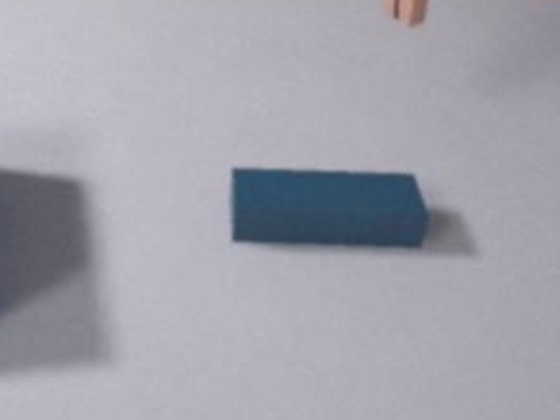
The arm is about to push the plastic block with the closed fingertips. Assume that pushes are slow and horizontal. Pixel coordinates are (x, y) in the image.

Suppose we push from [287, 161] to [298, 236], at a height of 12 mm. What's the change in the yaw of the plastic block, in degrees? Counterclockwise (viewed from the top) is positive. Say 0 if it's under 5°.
57
